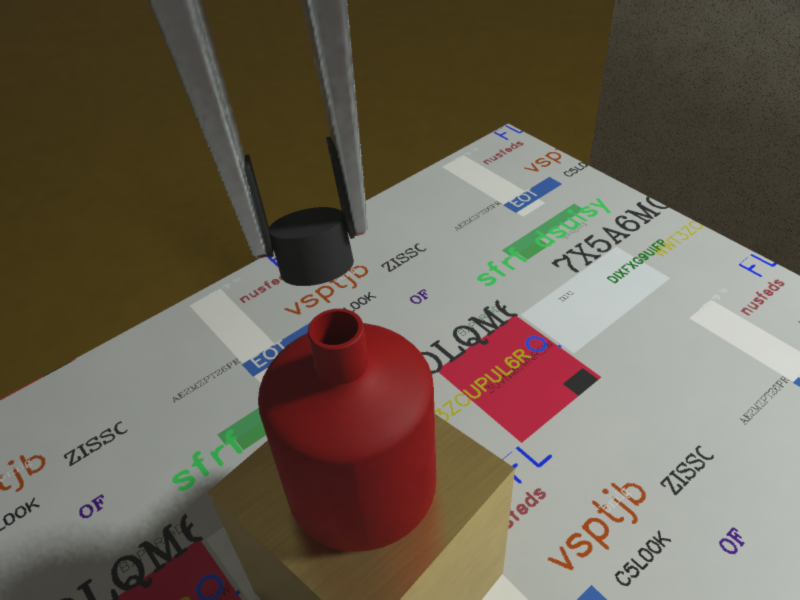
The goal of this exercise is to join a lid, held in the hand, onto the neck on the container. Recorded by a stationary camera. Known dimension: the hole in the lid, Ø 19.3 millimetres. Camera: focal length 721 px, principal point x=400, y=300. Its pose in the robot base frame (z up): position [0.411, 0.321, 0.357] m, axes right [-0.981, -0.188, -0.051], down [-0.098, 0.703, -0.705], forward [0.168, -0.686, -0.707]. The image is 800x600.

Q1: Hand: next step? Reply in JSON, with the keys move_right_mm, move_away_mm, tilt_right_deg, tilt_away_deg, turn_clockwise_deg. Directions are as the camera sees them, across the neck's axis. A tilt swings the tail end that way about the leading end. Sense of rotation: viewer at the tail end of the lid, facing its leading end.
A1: {"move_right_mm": 2.3, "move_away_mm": -5.2, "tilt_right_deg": 3, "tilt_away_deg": -17, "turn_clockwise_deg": 0}

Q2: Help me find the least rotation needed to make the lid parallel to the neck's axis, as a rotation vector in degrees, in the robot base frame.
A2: [-15, -10, 0]

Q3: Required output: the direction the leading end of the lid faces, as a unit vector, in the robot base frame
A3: [-0.16, 0.25, -0.95]

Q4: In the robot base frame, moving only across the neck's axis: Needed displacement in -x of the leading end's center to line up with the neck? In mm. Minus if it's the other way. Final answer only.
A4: 4.1

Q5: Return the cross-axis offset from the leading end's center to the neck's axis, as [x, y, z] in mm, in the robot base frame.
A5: [-4.1, 4.0, 0.0]
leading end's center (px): x=317, y=268
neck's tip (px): x=335, y=327
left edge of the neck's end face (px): x=307, y=332
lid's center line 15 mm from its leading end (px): x=306, y=223
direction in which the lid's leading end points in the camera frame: [0.16, 0.87, 0.47]
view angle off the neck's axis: 43 deg
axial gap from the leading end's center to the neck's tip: 21.4 mm
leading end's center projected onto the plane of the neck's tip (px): x=326, y=317
